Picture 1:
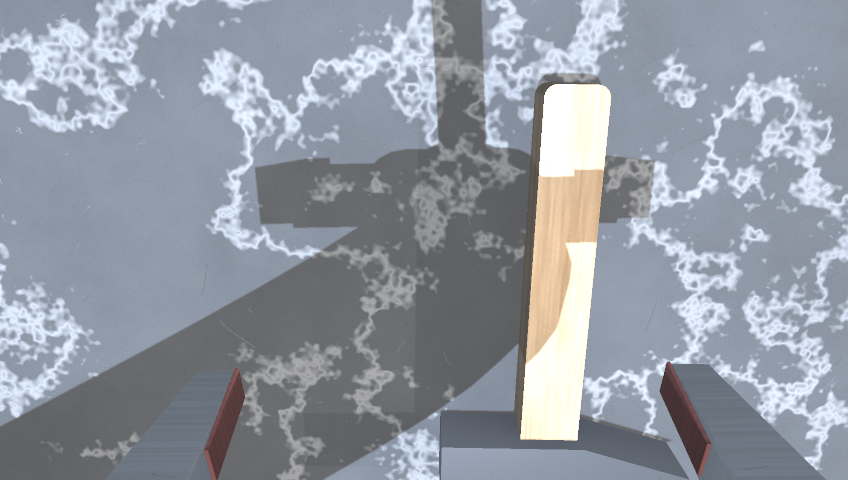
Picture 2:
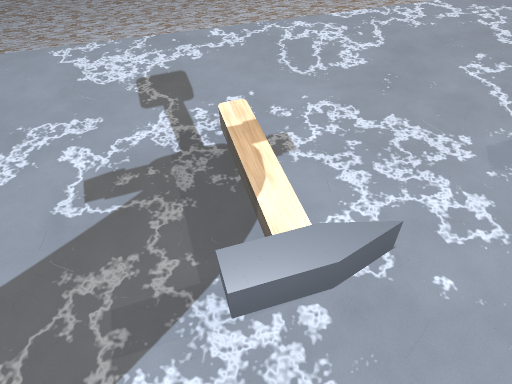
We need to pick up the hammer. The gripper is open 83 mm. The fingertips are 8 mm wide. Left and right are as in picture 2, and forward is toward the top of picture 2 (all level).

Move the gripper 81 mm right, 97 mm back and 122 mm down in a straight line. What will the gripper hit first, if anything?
The hammer
